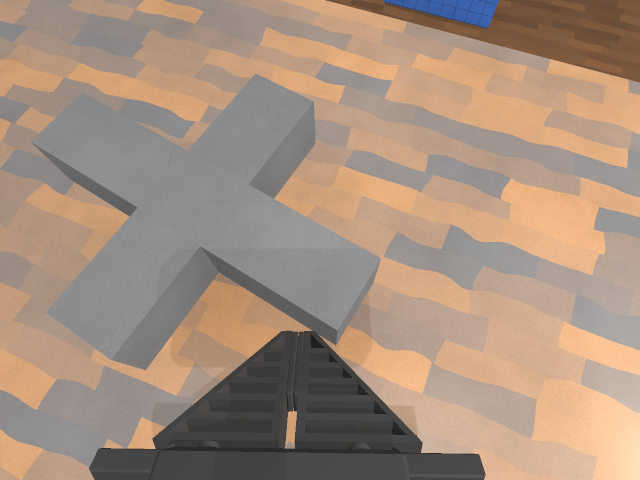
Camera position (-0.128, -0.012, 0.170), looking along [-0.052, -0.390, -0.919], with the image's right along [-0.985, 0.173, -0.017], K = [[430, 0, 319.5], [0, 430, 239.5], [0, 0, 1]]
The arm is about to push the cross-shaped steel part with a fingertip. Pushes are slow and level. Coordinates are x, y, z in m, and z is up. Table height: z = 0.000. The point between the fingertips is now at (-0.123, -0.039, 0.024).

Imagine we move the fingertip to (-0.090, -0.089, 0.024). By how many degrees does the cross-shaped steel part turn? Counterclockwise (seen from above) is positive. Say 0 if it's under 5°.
0

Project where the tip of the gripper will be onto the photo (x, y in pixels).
(192, 224)
